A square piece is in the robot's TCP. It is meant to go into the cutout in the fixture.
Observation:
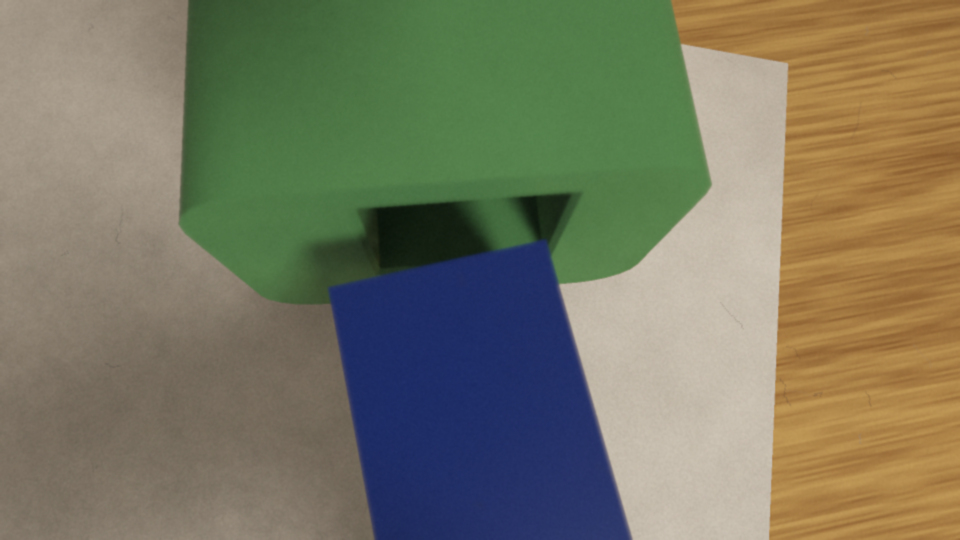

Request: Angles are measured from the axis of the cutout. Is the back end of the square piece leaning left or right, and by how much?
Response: Right, 8°
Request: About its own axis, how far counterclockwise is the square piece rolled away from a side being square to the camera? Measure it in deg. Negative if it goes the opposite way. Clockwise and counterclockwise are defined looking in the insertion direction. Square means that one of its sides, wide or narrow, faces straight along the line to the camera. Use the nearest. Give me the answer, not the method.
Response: -2
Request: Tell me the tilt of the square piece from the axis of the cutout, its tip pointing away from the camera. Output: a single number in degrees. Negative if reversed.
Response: -1
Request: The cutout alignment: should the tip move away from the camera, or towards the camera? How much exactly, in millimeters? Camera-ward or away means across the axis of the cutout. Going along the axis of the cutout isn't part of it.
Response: away, 0.4 mm
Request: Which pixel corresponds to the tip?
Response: [440, 290]
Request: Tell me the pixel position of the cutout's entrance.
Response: [464, 239]
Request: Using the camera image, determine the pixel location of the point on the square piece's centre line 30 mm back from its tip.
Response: [485, 479]
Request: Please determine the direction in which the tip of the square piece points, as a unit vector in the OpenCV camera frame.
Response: [-0.24, -0.94, 0.26]
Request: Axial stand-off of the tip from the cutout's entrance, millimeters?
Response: 8.4 mm
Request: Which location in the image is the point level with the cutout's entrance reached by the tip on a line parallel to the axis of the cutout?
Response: [436, 241]
